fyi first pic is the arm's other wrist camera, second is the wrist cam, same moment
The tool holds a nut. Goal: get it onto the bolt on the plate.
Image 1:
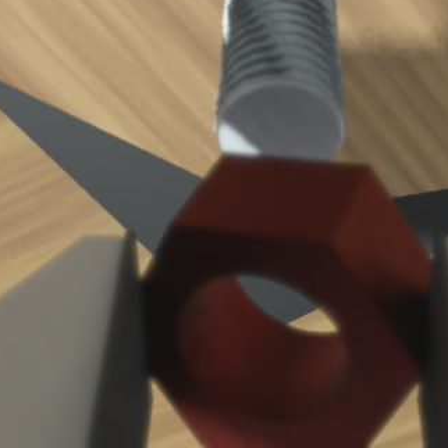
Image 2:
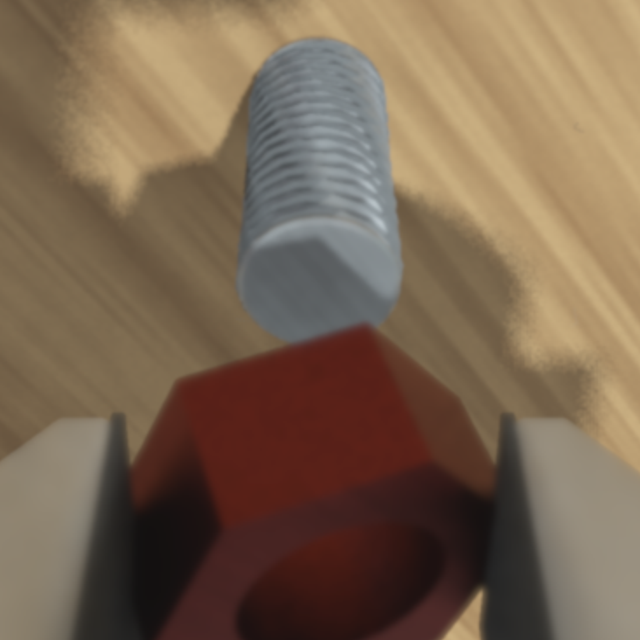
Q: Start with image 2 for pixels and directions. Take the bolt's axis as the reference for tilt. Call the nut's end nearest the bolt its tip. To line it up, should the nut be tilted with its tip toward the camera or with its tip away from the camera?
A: Tilt it 8° with its tip away from the camera.
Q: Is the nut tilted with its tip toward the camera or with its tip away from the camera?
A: It's tilted 8° with its tip toward the camera.
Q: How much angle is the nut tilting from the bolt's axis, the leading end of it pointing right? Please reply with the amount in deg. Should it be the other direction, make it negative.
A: -18
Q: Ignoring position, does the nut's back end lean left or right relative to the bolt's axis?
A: right
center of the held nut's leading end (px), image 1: (305, 265)
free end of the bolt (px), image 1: (280, 134)
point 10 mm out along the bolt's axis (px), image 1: (279, 210)
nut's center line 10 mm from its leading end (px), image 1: (262, 350)
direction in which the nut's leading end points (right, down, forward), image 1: [0.31, -0.40, 0.86]
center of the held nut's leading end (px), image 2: (287, 448)
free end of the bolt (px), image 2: (319, 287)
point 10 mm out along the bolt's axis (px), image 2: (320, 383)
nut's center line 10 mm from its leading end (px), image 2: (341, 589)
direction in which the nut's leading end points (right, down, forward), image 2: [-0.31, -0.63, 0.71]
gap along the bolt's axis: 16 mm
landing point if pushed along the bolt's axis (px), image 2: (290, 285)
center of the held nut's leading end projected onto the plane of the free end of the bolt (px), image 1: (302, 136)
